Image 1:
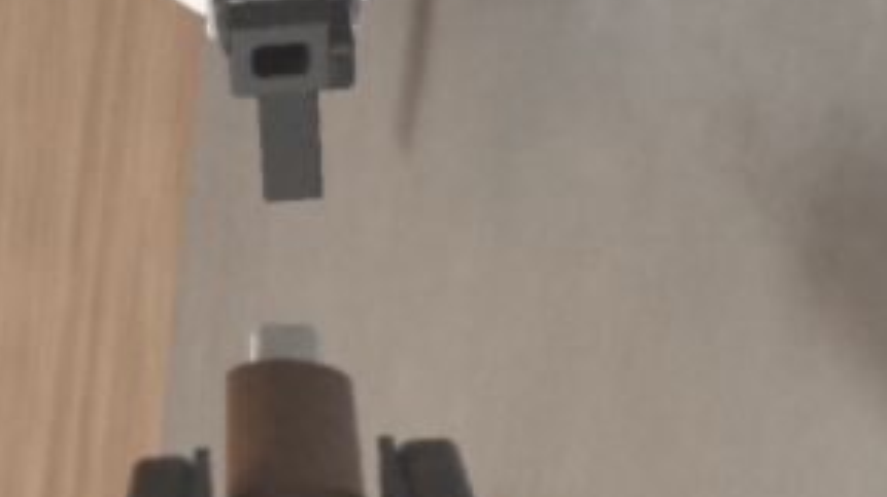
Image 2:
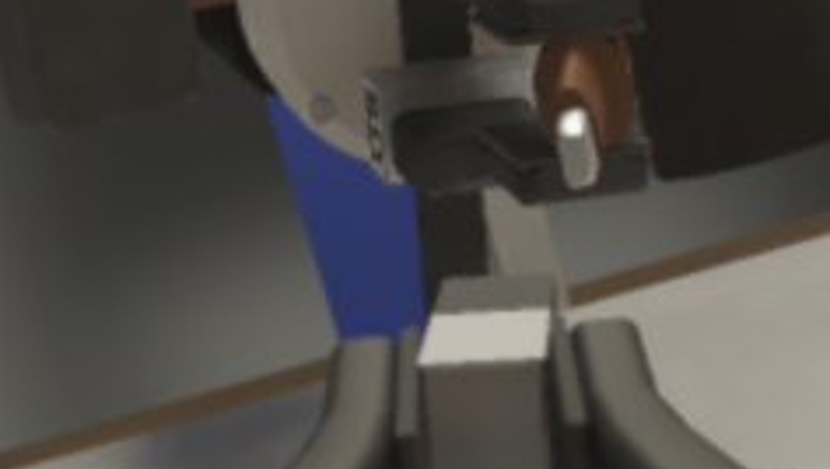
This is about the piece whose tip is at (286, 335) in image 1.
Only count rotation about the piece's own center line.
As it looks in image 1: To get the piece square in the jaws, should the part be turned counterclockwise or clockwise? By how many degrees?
counterclockwise, 9°
